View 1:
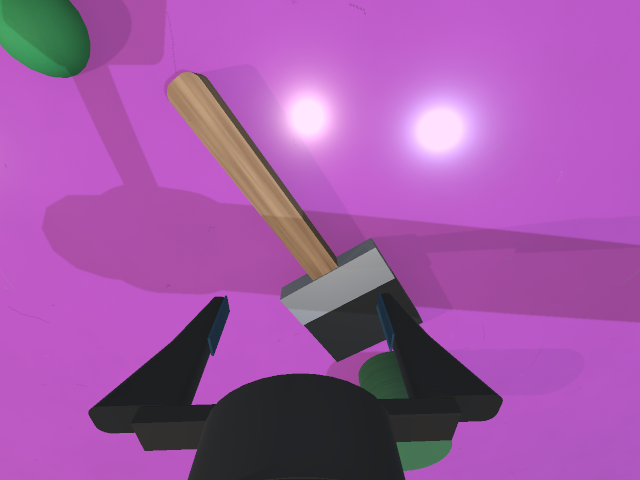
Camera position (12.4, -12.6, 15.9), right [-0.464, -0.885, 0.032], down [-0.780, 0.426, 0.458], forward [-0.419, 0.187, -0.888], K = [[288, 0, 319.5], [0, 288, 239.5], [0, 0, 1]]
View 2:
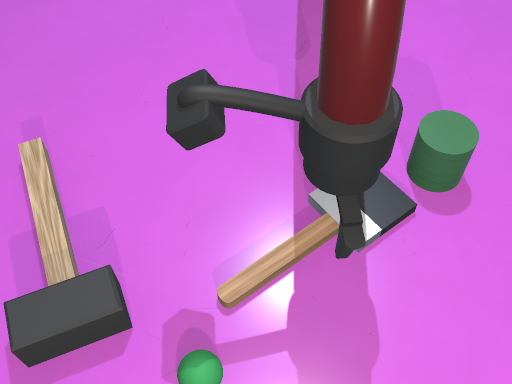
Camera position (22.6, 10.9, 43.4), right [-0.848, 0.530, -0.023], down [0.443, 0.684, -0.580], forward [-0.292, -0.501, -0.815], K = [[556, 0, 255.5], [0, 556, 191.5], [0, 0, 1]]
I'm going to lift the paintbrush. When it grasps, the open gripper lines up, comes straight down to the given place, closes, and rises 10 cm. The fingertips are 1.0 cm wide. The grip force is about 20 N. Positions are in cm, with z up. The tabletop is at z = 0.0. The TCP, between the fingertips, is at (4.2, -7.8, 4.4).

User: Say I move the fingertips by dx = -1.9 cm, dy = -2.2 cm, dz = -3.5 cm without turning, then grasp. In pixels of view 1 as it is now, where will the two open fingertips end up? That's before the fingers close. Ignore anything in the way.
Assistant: (290, 274) and (409, 272)

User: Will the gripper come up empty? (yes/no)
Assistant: no

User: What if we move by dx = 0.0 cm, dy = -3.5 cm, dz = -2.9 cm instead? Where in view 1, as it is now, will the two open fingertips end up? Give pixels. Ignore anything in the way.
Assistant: (291, 246) and (422, 244)

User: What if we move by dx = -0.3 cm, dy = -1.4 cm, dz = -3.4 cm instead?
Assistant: (264, 260) and (388, 258)

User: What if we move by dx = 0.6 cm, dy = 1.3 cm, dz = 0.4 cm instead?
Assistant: (197, 310) and (350, 306)

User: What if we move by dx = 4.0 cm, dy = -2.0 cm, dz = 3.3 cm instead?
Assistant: (179, 262) and (405, 258)

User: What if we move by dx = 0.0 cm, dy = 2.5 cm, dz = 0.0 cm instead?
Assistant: (188, 321) and (333, 318)

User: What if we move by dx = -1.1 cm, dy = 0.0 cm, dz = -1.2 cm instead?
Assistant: (246, 303) and (380, 300)

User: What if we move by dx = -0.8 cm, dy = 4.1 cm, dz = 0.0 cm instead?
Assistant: (175, 342) and (314, 339)

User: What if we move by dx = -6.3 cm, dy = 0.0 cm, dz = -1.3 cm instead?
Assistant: (293, 357) and (410, 354)
